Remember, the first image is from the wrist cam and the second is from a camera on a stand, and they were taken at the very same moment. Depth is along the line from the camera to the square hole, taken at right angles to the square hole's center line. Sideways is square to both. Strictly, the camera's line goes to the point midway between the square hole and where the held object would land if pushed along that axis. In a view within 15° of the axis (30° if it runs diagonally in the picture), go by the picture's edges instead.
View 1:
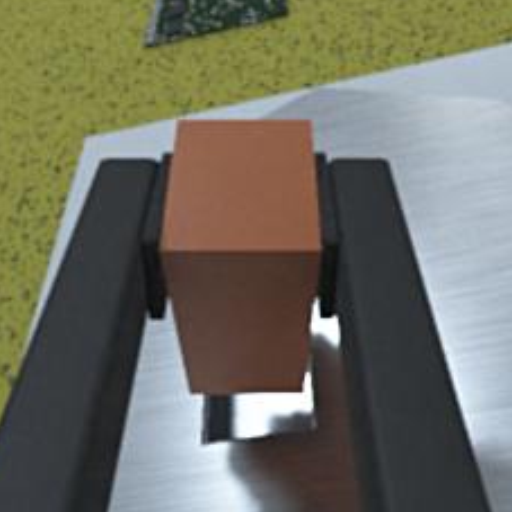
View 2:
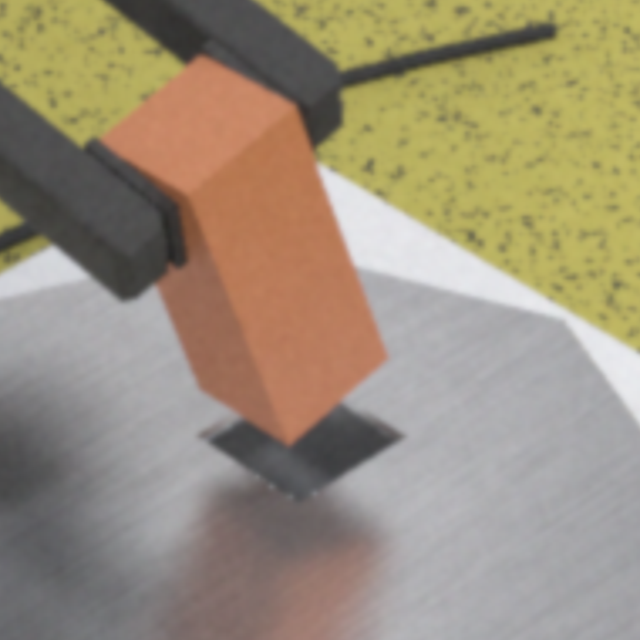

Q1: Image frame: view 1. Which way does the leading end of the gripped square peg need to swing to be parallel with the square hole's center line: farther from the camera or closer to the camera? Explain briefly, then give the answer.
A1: Leading end at (248, 332)
50 mm back along its center line: (242, 187)
If it were straight, that would be at (156, 169)
The difference has a component of 53.5 px closer to the camera
At about 4.95 px/mm, that's 53.5 / 4.95 = 10.8 mm
Its upper end leans asin(10.8 / 50) = 12° that way, so its leading end points farther from the camera
=> closer

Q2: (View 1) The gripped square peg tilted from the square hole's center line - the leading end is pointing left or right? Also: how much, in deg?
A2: left, 10 degrees

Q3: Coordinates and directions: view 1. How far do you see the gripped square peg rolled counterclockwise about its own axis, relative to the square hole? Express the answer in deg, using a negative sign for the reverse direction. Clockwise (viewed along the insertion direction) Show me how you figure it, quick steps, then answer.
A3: Across its leading end, its midline runs from (194, 332) to (301, 332)
Matched to the square hole, that would run from (194, 334) to (301, 330)
So it's rolled about 2° clockwise
=> -2
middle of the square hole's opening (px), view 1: (256, 372)
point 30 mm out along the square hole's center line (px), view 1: (211, 295)
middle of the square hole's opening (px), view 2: (301, 436)
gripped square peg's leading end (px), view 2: (293, 374)
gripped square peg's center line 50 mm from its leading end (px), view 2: (198, 134)
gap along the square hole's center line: 13.8 mm
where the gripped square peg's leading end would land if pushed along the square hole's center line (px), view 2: (294, 445)
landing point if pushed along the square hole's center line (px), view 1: (266, 365)

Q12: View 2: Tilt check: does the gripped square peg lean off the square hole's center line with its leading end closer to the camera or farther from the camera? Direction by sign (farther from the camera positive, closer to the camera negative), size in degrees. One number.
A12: 6

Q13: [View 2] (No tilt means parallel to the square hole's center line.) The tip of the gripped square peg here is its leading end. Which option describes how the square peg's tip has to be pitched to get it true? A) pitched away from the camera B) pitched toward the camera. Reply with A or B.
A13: B
